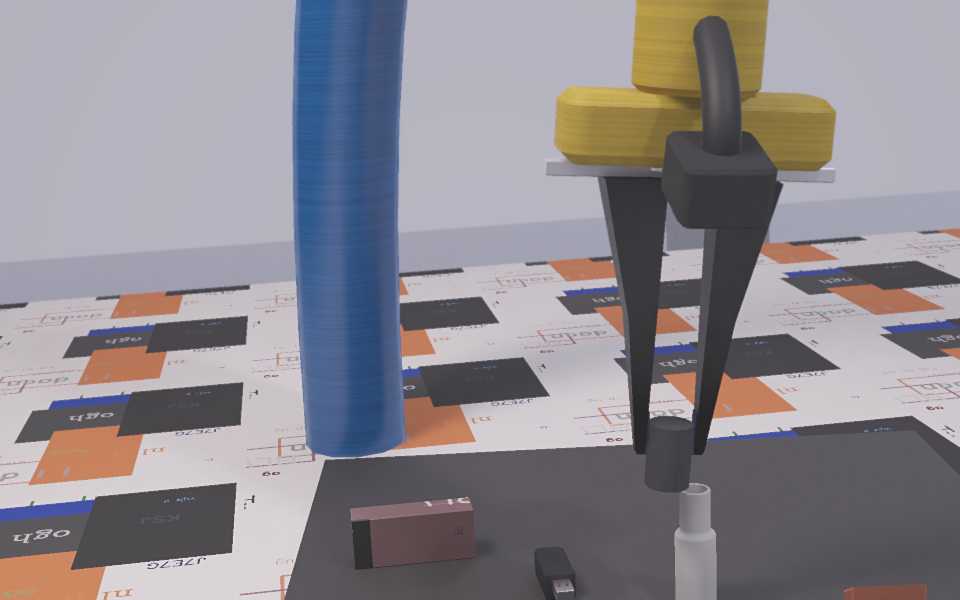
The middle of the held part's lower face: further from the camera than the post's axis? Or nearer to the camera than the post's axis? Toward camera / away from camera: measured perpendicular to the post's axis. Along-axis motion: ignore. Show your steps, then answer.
Lower end at [666, 484], post at [694, 488]
Gap along the axis ≈ 6.7 mm
Pushed straight on, it lands at [666, 499]
Its miss has a component of 10.6 px nearer to the camera
Scale that way ≈ 0.87 px/mm
Offset = 10.6 / 0.87 = 12.2 mm
Answer: nearer
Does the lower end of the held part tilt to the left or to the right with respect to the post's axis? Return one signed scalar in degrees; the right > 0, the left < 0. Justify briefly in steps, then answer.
Lower end at [666, 484]
20 mm back along its center line: [669, 440]
If it were straight, that would be at [665, 440]
The difference has a component of 4.1 px to the right
At about 2.39 px/mm, that's 4.1 / 2.39 = 1.7 mm
Its tail end leans asin(1.7 / 20) = 5° that way, so its lower end points to the left
Answer: -5
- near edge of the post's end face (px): [694, 494]
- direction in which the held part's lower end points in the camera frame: [-0.04, 0.97, 0.23]
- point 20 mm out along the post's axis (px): [694, 445]
